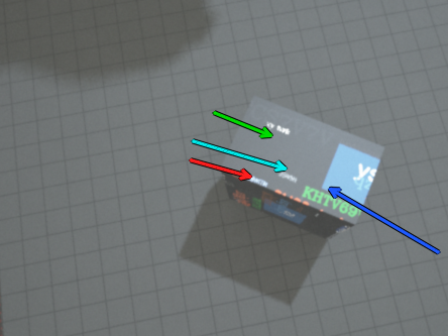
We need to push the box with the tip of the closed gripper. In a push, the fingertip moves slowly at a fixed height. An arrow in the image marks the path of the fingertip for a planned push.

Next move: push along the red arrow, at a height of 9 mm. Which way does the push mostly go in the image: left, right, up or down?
right

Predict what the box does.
It slides along with almost no turn.
